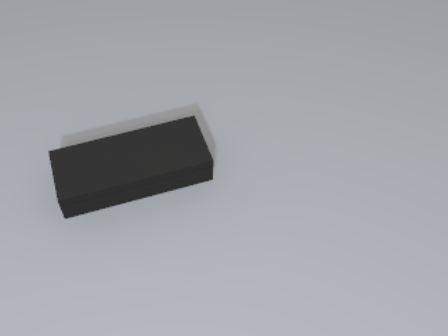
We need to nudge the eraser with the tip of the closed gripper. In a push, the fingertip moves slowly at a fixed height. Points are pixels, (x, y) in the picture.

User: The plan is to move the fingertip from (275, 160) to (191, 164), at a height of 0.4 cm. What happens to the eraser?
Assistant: It slides along with almost no turn.
